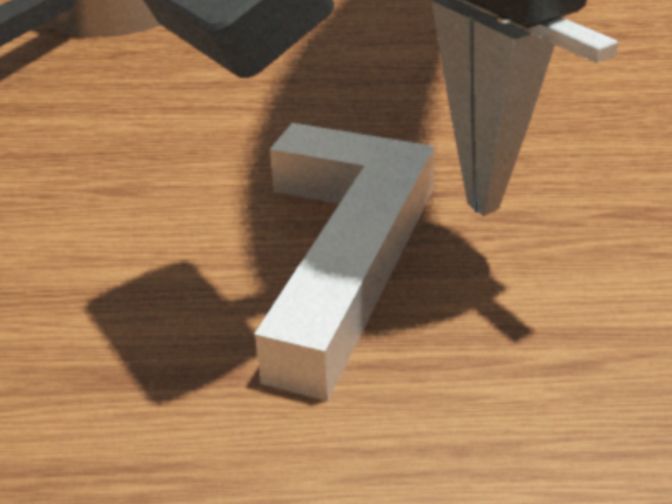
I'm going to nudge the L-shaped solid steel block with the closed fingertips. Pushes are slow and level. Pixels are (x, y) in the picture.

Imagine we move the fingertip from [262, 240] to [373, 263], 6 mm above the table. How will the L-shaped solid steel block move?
It slides, and turns counterclockwise by about 20° (seen from above).
